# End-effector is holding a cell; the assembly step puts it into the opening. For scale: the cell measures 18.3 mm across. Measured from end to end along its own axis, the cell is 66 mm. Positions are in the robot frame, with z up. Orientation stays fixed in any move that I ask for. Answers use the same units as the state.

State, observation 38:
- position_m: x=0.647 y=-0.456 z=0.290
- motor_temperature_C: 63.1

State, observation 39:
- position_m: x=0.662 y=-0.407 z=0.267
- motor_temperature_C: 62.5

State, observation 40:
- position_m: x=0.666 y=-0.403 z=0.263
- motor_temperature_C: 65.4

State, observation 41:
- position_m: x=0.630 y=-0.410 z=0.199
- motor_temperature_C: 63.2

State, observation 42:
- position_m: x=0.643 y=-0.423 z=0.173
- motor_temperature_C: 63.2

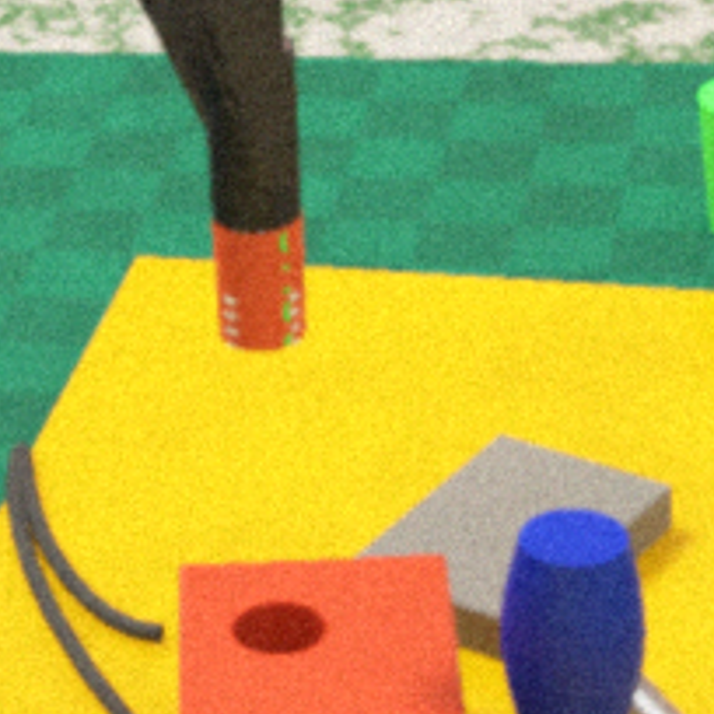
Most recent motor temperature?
63.2 C

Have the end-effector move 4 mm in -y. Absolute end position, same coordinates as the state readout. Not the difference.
x=0.643 y=-0.427 z=0.173

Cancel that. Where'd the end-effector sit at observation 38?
x=0.647 y=-0.456 z=0.290
